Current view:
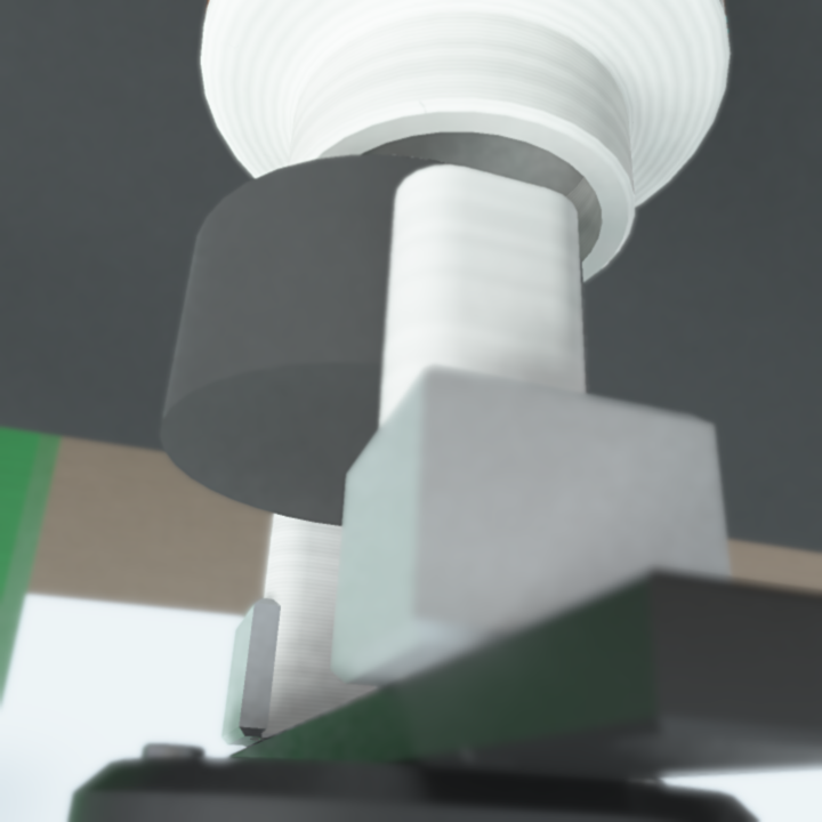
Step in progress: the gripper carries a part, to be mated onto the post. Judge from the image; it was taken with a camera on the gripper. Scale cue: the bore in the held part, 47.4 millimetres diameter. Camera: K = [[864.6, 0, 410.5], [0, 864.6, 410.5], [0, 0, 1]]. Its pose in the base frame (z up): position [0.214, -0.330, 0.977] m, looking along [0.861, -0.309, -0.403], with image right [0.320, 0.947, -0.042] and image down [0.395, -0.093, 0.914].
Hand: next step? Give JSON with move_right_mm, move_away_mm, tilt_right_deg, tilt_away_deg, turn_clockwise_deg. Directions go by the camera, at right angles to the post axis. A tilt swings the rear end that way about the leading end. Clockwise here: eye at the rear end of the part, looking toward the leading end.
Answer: {"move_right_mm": 8.7, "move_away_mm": -1.3, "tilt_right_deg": 0, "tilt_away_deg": 2, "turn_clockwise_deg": 0}
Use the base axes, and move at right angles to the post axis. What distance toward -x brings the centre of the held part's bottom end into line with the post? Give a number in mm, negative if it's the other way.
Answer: -2
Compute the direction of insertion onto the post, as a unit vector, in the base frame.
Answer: [0.00, 0.00, -1.00]
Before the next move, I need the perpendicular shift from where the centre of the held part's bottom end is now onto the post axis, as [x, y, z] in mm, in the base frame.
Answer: [1.6, 8.6, 0.0]
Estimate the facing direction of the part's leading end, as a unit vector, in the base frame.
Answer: [0.03, -0.01, -1.00]
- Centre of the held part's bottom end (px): (388, 286)
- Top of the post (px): (457, 230)
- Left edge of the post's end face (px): (291, 223)
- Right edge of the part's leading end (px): (579, 295)
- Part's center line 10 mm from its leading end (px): (384, 353)
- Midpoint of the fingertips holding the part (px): (396, 350)
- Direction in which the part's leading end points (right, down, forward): [0.05, -0.90, 0.43]
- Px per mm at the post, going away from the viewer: 4.5
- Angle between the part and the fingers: 0°
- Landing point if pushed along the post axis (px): (392, 233)
